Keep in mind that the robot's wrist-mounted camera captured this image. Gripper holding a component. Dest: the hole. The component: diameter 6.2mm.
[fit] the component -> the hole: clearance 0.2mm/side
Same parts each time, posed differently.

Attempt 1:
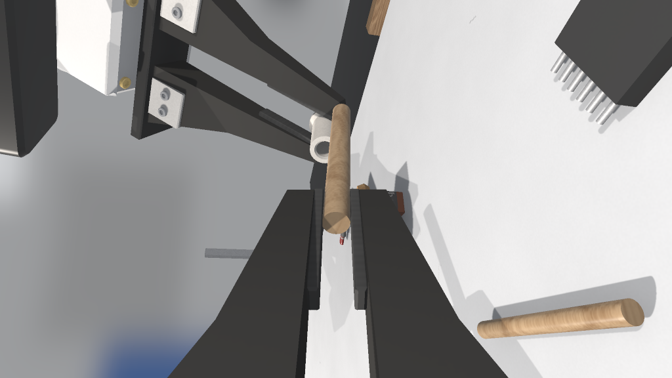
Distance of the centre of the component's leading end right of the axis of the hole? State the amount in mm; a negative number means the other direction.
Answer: 6
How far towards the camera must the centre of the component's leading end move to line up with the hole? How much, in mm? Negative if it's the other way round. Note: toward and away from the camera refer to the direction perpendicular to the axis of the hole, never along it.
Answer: -15
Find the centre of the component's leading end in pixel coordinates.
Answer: (341, 112)
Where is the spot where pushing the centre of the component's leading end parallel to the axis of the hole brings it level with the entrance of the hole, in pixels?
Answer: (341, 111)

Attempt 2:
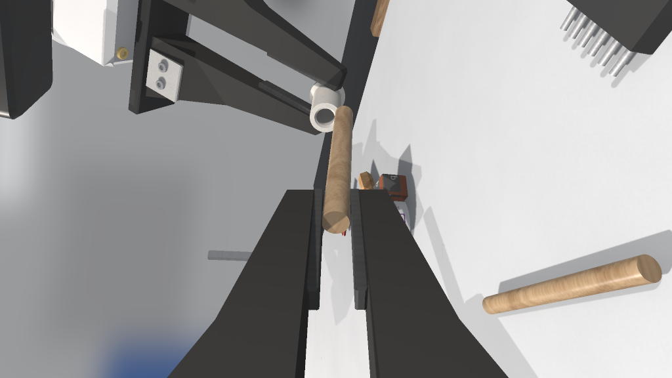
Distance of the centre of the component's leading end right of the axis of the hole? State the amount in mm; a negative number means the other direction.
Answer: 6
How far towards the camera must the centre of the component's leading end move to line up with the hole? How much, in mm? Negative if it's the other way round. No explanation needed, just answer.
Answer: -3
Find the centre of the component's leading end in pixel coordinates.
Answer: (344, 114)
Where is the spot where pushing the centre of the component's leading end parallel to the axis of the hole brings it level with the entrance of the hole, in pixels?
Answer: (344, 111)

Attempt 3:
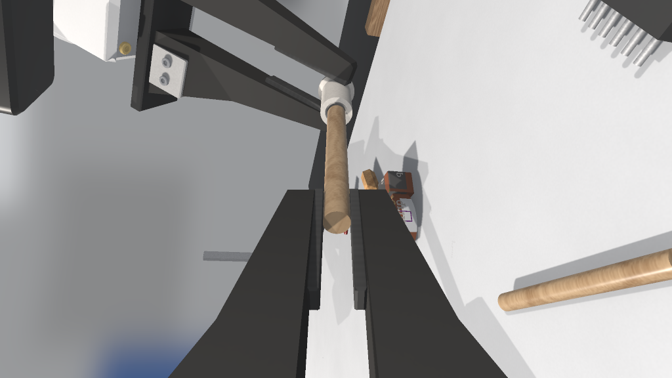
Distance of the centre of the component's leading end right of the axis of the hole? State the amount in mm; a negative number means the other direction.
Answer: 0
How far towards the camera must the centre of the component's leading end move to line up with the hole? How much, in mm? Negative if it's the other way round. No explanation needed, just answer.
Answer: 0
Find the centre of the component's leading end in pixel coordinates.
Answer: (336, 113)
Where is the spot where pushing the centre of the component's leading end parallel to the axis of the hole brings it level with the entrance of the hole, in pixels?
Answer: (336, 112)

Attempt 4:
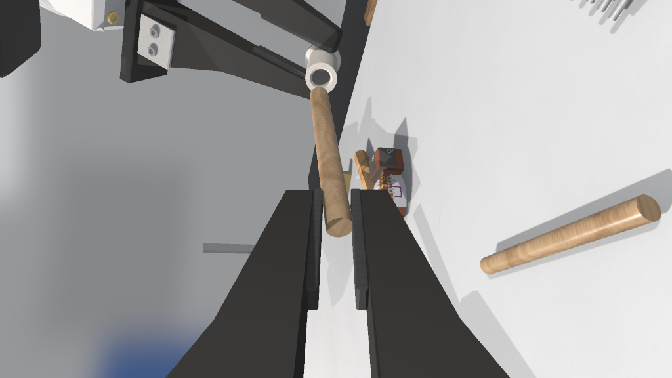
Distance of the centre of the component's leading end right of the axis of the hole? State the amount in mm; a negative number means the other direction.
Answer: 0
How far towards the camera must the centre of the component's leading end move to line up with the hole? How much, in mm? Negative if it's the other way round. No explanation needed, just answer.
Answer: 3
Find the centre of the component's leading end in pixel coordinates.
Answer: (319, 95)
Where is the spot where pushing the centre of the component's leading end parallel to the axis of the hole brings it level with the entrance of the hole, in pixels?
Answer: (319, 85)
